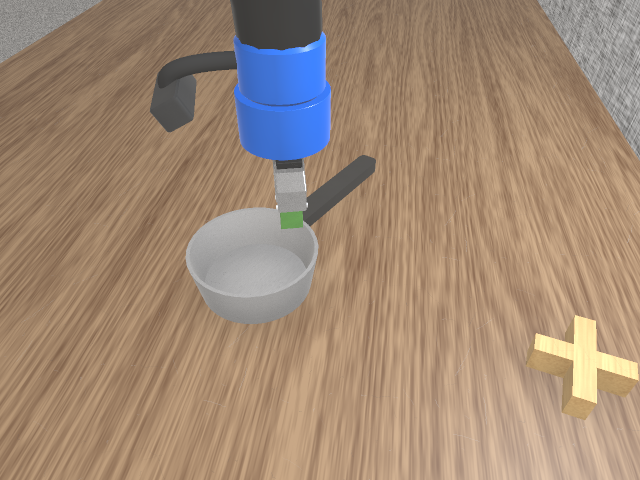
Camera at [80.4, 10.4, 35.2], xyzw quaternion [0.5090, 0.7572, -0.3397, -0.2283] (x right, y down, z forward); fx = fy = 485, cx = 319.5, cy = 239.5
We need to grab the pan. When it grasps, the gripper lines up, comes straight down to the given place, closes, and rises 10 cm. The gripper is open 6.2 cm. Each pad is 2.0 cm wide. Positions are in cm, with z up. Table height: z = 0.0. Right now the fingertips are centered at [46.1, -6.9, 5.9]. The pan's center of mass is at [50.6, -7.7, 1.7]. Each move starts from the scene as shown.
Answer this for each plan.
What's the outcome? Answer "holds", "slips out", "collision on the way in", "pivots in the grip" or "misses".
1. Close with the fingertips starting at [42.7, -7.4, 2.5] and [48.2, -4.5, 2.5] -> collision on the way in
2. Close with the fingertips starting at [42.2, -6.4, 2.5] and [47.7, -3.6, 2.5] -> collision on the way in
